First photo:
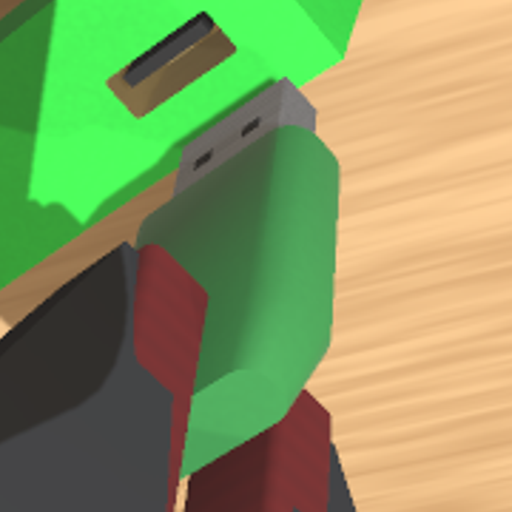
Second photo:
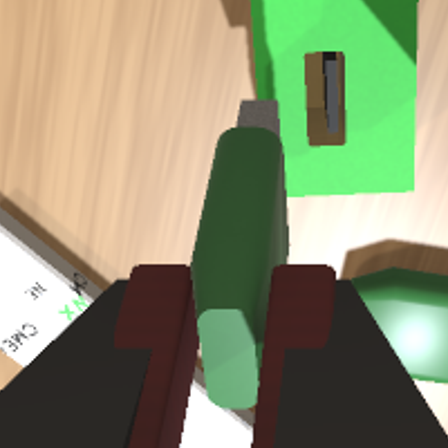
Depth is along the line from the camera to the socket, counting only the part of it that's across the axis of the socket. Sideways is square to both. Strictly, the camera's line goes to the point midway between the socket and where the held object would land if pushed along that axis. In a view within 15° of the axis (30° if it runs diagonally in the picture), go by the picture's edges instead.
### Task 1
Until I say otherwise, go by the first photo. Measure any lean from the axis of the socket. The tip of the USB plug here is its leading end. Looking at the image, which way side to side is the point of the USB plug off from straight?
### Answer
Left
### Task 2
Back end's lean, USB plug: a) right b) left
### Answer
a
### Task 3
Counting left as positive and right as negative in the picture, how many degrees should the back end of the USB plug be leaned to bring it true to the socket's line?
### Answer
6°
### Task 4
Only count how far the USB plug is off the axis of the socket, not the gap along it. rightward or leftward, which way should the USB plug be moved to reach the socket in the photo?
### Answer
leftward
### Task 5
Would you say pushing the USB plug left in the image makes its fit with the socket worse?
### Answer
No
